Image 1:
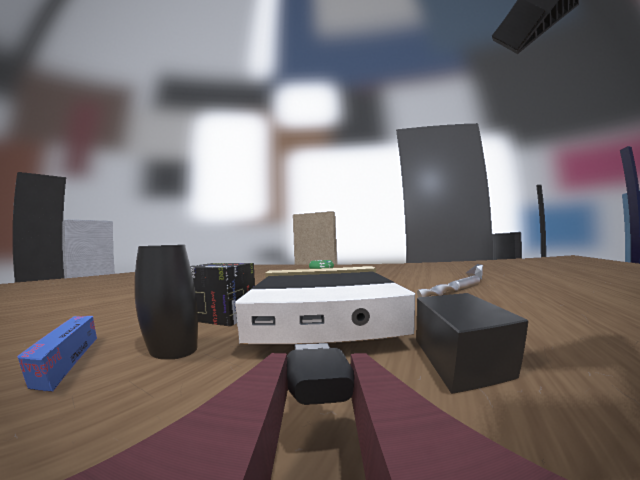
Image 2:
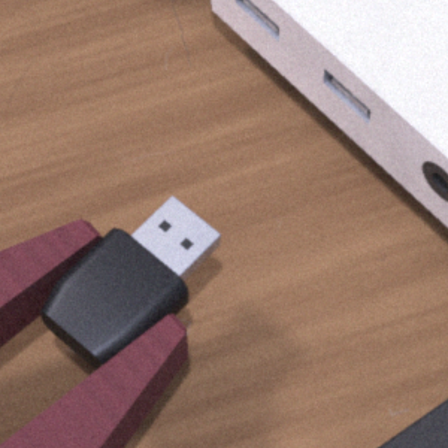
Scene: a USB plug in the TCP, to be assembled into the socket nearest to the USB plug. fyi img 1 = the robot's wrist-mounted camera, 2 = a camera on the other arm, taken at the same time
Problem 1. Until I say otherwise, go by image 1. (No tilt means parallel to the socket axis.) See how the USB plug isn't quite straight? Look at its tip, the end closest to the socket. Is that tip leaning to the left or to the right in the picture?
Left
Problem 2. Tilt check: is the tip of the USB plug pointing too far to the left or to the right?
left
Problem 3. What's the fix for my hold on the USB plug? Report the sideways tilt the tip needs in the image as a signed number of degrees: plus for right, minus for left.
6°
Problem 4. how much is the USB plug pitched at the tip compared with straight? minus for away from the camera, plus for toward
-3°
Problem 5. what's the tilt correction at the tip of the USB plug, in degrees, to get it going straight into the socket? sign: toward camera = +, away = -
+3°
